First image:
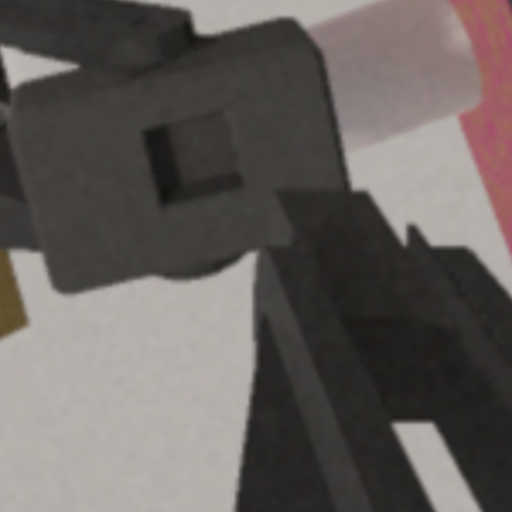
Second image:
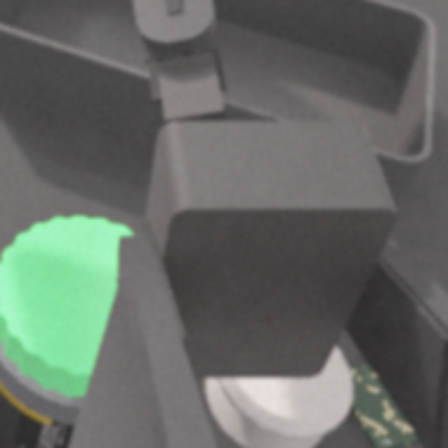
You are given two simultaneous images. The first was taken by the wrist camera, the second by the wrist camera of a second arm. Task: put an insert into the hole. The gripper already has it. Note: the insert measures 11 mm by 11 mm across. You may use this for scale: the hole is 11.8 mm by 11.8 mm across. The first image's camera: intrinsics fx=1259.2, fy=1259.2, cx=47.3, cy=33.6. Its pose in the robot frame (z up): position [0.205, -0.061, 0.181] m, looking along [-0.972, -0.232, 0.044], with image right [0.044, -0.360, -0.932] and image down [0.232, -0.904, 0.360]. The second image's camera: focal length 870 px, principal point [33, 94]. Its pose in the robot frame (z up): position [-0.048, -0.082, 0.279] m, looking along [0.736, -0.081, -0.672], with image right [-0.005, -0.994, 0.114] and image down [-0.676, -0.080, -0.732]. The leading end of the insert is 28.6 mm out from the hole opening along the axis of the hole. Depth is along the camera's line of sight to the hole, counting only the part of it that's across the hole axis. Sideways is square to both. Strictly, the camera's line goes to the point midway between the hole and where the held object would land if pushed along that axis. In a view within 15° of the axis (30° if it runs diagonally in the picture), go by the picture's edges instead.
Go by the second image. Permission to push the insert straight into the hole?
Not yet. Twist the insert 15° counterclockwise, as seen from its tail end. Move the insert 1.5 mm right and 11.1 mm closer to the camera. Then slide it straight in.

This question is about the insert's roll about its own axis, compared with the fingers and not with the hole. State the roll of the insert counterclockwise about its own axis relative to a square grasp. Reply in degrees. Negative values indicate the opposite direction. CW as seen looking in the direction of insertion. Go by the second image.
0

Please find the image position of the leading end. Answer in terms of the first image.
[317, 232]

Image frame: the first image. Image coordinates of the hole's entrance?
[194, 160]

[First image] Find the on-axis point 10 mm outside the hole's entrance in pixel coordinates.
[203, 186]

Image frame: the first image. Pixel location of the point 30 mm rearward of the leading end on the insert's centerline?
[383, 360]

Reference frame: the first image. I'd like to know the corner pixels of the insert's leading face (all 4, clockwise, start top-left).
[273, 189], [367, 189], [361, 275], [268, 275]

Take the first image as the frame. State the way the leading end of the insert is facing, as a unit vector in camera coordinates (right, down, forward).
[0.00, -0.25, 0.97]

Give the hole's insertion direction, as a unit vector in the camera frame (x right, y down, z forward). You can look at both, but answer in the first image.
[0.00, -0.25, 0.97]

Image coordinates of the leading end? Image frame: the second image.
[198, 134]

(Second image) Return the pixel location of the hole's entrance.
[223, 221]

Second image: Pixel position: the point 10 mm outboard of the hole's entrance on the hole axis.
[213, 172]

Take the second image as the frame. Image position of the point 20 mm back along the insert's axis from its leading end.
[185, 62]

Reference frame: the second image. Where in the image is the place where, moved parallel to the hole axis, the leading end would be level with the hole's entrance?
[221, 261]

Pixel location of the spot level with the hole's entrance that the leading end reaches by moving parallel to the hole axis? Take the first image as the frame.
[275, 150]
